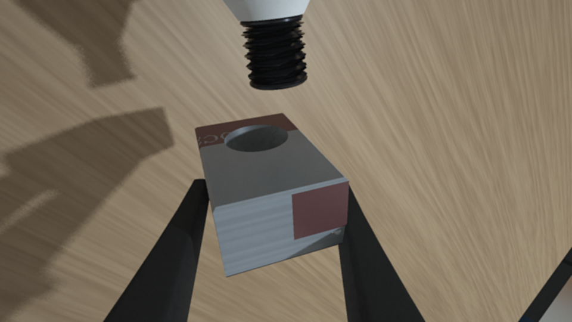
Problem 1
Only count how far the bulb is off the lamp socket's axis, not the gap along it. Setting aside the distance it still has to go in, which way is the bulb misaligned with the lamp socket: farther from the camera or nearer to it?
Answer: Farther
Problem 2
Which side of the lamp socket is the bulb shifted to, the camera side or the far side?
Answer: The far side, 2.8 mm.
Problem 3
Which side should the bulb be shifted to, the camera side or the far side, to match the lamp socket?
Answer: The camera side, 2.8 mm.
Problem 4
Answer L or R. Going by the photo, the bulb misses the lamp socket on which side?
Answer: R
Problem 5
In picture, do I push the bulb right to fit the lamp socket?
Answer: No
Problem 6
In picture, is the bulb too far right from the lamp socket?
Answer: Yes
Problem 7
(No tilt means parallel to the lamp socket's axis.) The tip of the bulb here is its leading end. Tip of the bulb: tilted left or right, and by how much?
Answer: Right by 3°
